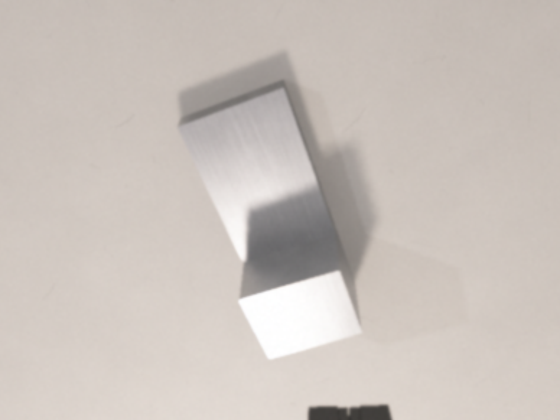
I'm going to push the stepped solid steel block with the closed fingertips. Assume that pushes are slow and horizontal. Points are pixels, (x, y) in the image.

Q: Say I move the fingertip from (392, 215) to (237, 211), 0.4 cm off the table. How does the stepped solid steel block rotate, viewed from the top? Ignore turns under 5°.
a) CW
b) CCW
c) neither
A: b
